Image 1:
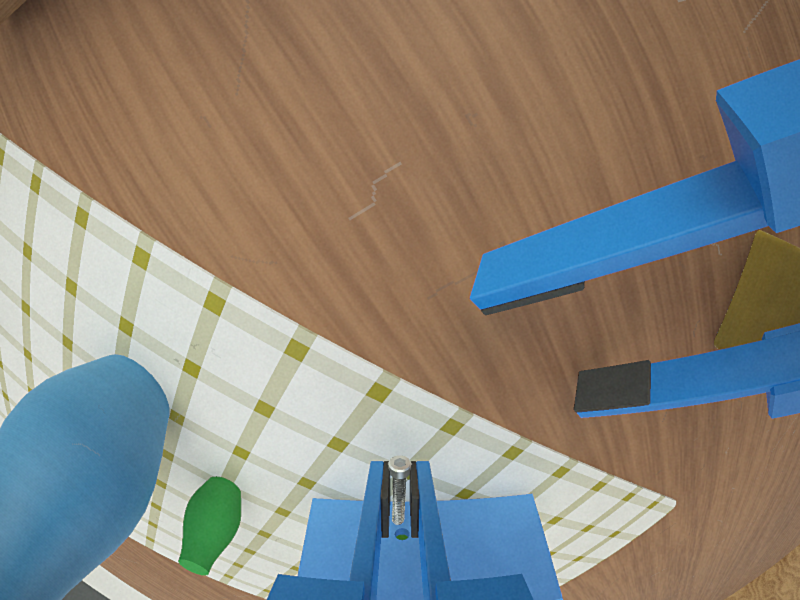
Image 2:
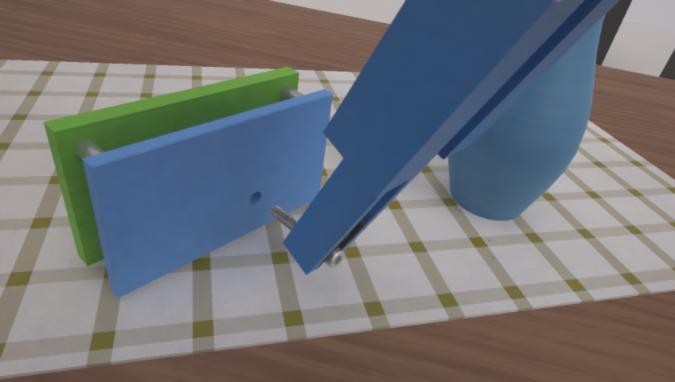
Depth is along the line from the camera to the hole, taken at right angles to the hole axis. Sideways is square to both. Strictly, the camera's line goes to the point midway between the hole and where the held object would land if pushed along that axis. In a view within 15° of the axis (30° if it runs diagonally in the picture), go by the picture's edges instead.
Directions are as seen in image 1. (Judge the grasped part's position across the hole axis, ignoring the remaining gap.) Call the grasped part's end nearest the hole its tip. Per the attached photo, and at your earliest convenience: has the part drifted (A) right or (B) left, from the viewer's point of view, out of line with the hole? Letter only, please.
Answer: B

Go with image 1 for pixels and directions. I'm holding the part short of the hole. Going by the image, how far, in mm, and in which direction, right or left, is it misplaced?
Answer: 1.3 mm, left

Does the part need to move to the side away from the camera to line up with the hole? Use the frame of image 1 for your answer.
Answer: No

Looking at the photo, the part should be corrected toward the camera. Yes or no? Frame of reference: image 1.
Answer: Yes
